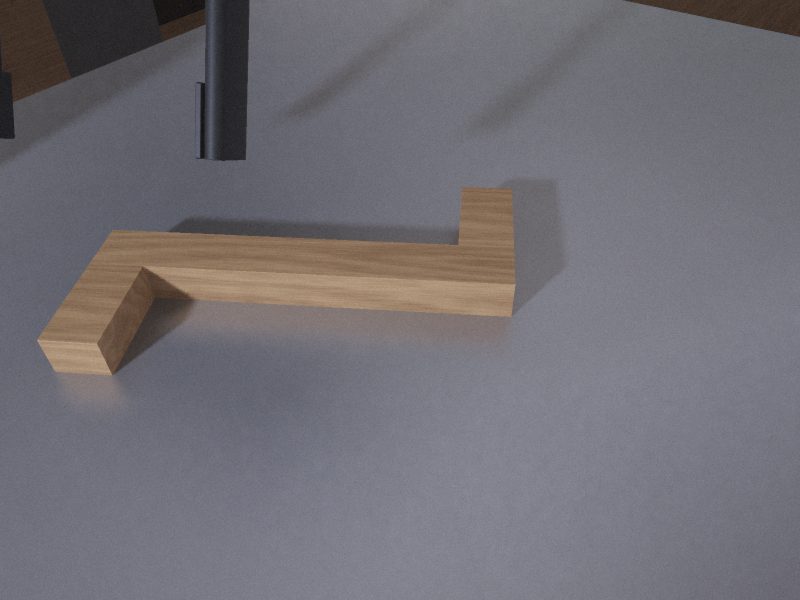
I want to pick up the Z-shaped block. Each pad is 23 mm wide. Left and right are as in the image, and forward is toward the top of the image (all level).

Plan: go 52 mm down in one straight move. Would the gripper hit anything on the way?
Yes.
